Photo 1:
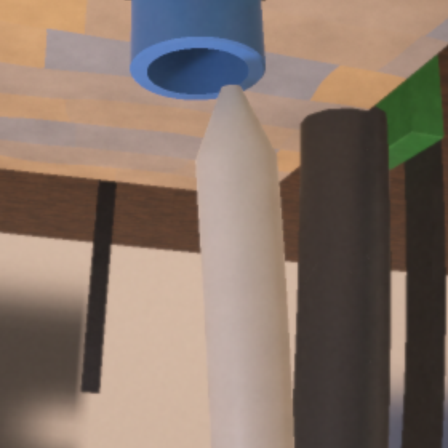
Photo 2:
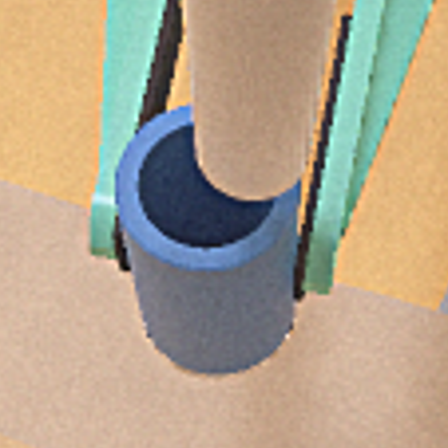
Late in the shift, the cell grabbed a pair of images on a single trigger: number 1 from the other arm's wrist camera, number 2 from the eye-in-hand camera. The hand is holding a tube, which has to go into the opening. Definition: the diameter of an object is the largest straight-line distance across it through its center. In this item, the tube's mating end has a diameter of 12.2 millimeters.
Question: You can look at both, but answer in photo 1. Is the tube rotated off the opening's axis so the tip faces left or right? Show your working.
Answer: Tip at (231, 87)
50 mm back along its center line: (251, 422)
If it were straight, that would be at (239, 428)
The difference has a component of 13.9 px right
At about 7.11 px/mm, that's 13.9 / 7.11 = 2.0 mm
Its tail end leans asin(2.0 / 50) = 2° that way, so its tip points left
Final answer: left

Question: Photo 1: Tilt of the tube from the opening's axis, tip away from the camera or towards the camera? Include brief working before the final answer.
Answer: If it were straight, the tube would be seen about 64° from end-on
It's seen about 73° from end-on
Its tail end leans 73 - 64 = 9° away from the camera, so its tip points towards the camera
Final answer: towards

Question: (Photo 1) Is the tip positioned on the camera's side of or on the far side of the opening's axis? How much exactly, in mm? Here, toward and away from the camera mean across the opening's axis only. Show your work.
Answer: Photo 1: tip at (231, 87), opening at (197, 72)
Photo 2: tip at (252, 171), opening at (207, 184)
Let g be the gap along the axis, d the offset away from photo 1's camera, and s the offset to the right in photo 1
s ≈ 5.0 mm
In photo 1 it looks 2.4 mm out along the axis: 0.89 g + 0.46 d - 0.01 s = 2.4
In photo 2 it looks 1.0 mm out along the axis: 0.39 g - 0.9 d - 0.18 s = 1.0
Solving: g = 3.1 mm, d = -0.8 mm
Final answer: camera's side, 0.8 mm

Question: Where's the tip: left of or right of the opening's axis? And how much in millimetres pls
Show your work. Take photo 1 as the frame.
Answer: Tip at (231, 87), opening at (197, 72)
Gap along the axis ≈ 3.1 mm
Pushed straight in, it lands at (230, 69)
Its miss has a component of 32.5 px right
Scale that way ≈ 6.48 px/mm
Offset = 32.5 / 6.48 = 5.0 mm
Final answer: right, 5.0 mm
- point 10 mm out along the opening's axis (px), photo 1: (199, 132)
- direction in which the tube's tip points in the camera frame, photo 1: [-0.05, -0.99, 0.14]
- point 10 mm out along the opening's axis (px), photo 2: (203, 148)
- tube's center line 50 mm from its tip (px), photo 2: (258, 18)
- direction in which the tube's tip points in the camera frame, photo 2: [0.01, 0.08, 1.00]
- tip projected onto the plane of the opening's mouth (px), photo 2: (252, 182)

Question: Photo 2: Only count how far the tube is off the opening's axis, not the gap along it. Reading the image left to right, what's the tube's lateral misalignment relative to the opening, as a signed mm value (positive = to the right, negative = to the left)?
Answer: +5.1 mm

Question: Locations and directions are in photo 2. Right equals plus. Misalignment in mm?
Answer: 5.1 mm
